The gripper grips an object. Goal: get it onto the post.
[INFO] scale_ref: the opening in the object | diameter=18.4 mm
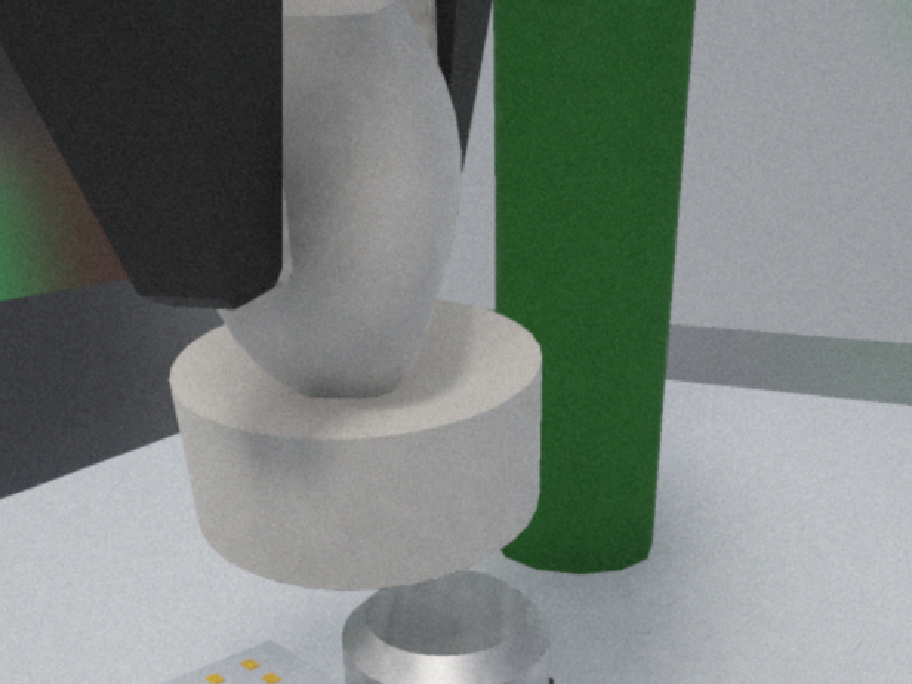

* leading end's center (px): [370, 494]
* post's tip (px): [446, 609]
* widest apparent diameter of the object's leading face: 341 px
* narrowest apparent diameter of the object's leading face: 170 px
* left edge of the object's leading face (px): [200, 504]
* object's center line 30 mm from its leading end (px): [333, 71]
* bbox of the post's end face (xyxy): [365, 569, 526, 656]
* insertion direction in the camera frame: [0.00, 0.88, 0.47]
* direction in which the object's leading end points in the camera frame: [0.02, 0.84, 0.54]
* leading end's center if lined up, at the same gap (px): [443, 500]
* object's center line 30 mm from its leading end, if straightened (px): [343, 68]
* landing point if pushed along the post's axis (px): [377, 602]

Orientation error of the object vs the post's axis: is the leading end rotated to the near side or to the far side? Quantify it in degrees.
far side, 4°

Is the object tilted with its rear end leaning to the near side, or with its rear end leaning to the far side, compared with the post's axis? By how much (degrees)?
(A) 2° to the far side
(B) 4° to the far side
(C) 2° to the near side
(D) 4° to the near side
D

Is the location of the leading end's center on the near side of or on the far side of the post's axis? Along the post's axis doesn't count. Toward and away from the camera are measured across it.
far side

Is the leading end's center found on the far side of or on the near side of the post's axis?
far side

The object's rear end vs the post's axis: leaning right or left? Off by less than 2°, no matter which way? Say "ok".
ok
